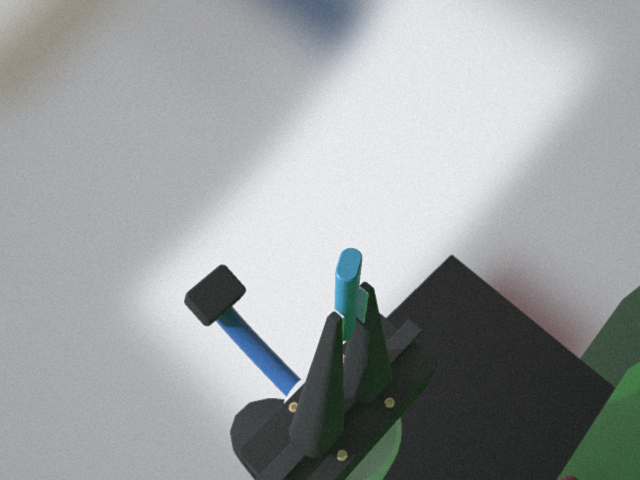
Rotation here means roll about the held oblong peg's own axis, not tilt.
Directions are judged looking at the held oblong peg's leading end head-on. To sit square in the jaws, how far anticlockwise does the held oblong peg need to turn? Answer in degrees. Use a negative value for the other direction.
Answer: -28.3

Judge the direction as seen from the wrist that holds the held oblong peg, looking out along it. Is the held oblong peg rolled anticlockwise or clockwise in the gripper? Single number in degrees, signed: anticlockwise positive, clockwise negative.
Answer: -28.3
